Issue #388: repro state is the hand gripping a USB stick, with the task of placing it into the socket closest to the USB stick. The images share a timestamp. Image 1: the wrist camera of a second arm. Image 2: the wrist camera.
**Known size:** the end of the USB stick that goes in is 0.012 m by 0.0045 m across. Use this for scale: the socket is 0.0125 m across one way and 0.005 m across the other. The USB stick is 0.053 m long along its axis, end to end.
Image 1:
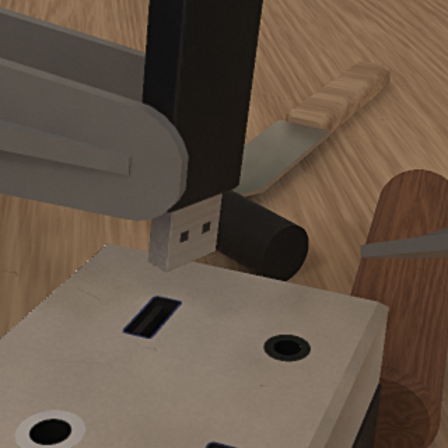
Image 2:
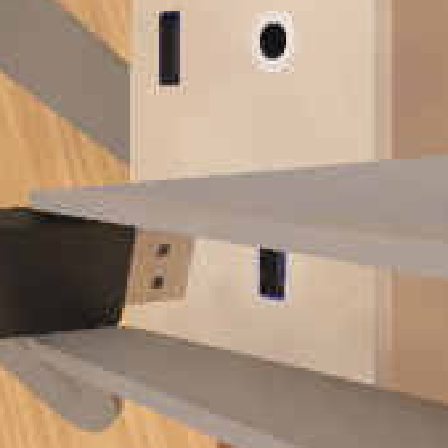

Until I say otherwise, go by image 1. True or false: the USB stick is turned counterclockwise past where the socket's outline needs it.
False

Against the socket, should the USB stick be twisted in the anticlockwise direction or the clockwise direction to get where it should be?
anticlockwise

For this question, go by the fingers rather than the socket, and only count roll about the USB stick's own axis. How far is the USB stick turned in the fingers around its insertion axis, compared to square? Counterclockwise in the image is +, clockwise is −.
-19°

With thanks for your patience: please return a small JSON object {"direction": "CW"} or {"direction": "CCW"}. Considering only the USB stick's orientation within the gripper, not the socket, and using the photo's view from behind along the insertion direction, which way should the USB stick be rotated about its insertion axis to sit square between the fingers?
{"direction": "CCW"}

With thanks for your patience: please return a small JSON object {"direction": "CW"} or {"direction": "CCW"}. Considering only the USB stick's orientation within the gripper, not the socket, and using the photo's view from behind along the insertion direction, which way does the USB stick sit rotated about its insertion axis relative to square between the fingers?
{"direction": "CW"}

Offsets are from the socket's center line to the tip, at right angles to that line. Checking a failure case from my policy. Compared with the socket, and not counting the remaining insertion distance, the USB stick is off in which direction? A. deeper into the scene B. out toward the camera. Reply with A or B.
B

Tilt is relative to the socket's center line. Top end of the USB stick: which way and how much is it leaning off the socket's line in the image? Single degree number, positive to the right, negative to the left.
5°

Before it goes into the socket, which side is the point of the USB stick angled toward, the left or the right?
It's angled toward the left.

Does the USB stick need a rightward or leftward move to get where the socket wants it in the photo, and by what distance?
Leftward, 5 mm
